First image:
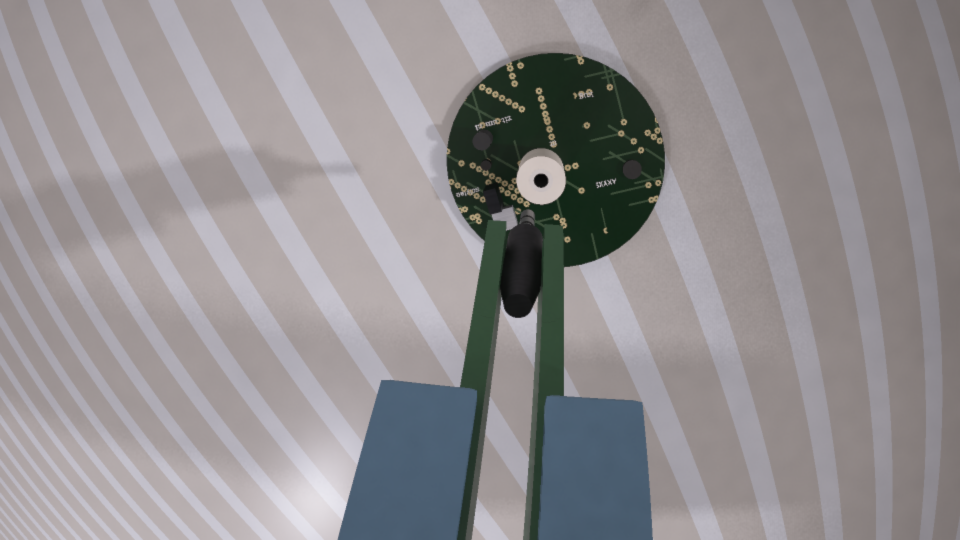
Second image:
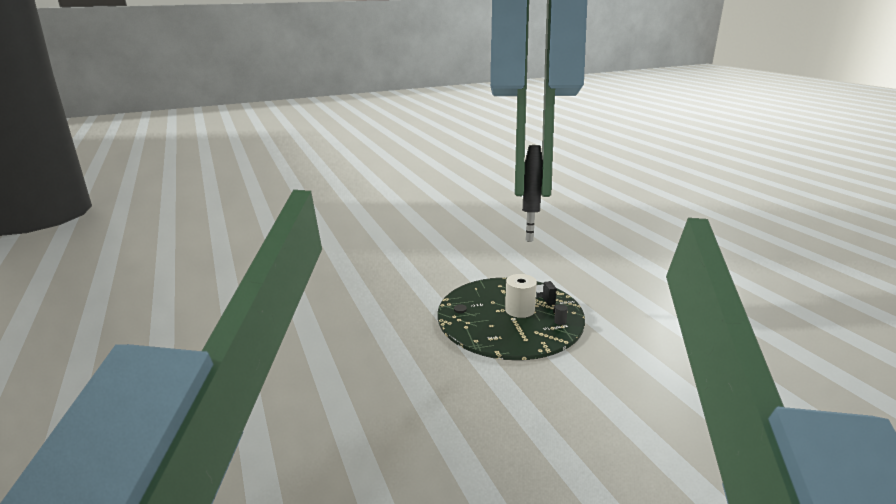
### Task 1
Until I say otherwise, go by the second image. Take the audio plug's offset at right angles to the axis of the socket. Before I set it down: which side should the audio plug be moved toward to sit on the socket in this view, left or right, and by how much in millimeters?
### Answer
Left, 2.6 millimeters

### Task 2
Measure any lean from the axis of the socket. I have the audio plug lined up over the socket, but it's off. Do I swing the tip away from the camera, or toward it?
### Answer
Away from the camera.

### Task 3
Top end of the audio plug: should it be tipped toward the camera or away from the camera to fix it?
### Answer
toward

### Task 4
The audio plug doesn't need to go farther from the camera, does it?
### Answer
No, it doesn't.
